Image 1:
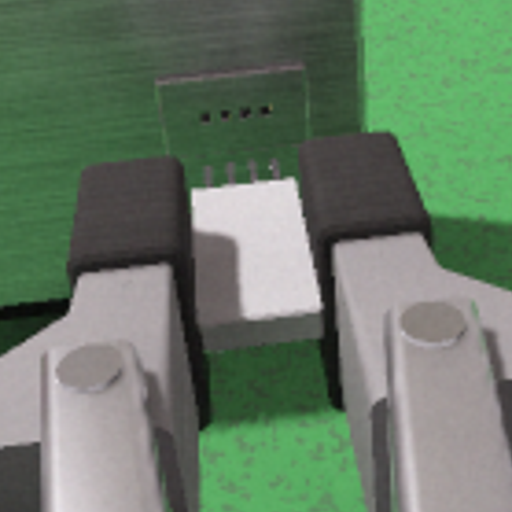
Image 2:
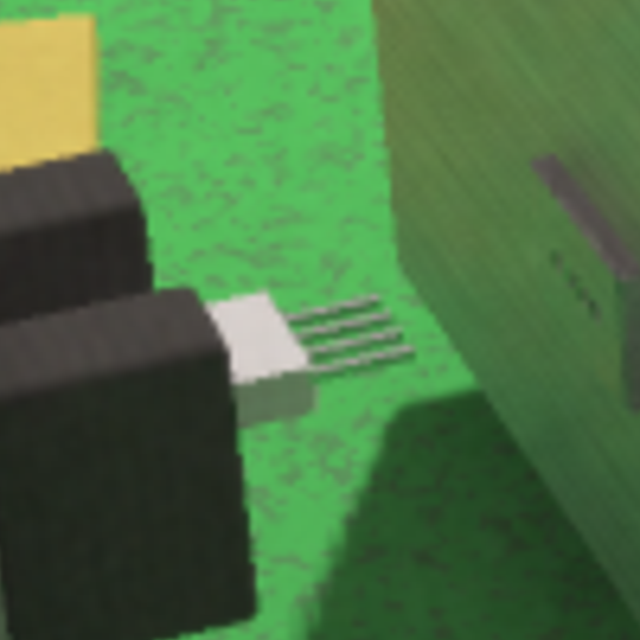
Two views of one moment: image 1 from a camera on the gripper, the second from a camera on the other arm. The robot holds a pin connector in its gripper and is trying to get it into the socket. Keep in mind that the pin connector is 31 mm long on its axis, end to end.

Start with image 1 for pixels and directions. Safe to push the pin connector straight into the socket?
Yes. It's lined up and straight, so guide it straight in.
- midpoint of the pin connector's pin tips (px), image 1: (240, 164)
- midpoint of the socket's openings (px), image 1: (235, 114)
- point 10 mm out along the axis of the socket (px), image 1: (239, 152)
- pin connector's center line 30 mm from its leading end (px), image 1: (261, 326)
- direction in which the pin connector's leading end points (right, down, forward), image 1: [-0.12, -0.53, 0.84]
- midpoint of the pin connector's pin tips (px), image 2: (396, 326)
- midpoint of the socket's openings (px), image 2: (575, 285)
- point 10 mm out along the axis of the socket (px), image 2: (436, 317)
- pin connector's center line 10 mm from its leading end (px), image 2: (254, 359)
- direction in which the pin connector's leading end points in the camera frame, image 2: [0.95, -0.21, 0.24]
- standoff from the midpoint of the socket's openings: 12.8 mm
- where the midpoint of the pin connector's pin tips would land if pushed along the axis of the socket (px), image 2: (575, 285)
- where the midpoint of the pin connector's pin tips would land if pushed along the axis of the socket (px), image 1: (235, 115)
